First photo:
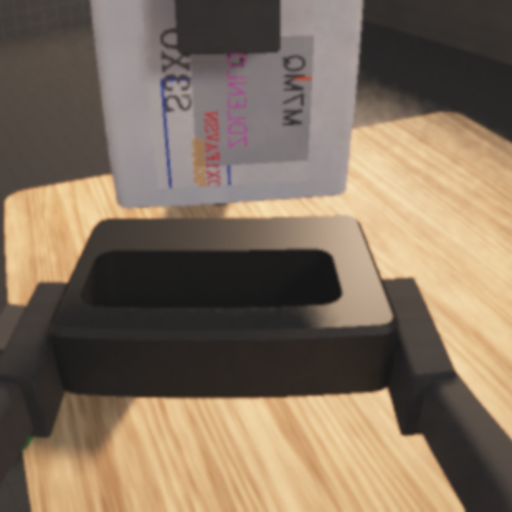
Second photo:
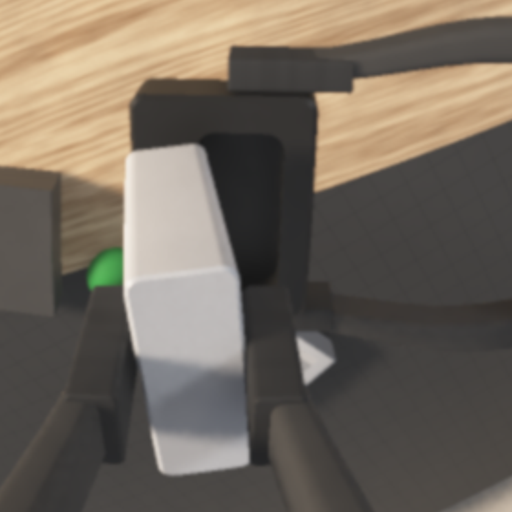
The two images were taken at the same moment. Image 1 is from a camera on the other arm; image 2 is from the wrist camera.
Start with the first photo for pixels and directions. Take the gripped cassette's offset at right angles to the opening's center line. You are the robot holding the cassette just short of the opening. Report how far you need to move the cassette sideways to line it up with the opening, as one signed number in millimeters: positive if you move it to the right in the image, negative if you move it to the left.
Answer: -5 mm
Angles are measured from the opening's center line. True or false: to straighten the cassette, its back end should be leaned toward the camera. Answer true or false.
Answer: false
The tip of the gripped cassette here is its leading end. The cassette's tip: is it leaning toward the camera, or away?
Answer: away
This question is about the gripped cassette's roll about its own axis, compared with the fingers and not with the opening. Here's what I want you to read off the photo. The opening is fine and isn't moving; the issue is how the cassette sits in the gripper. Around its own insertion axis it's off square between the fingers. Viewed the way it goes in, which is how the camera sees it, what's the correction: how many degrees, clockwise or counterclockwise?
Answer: 5 degrees clockwise
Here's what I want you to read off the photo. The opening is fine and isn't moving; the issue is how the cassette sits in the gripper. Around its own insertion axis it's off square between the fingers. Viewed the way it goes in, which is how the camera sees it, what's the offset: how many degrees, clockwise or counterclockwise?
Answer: 5 degrees counterclockwise
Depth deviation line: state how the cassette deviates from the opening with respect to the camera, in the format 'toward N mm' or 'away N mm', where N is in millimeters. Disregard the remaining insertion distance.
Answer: away 15 mm
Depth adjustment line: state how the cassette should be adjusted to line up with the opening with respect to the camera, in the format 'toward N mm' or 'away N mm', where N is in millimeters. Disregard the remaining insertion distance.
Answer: toward 15 mm
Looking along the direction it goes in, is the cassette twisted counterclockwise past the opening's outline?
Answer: Yes.
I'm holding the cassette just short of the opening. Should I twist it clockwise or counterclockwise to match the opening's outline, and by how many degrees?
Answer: Clockwise, 5 degrees.
